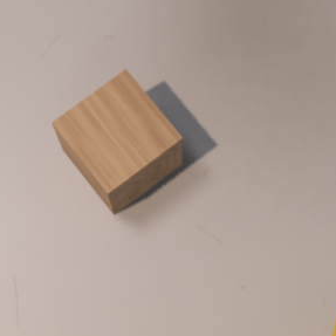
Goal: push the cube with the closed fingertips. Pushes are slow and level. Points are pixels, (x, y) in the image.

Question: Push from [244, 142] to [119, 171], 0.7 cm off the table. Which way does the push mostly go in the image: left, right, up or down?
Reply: left

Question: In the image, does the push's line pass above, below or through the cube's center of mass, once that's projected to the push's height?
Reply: Below it

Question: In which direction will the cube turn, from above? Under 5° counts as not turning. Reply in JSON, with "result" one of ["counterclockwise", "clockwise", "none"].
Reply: {"result": "clockwise"}
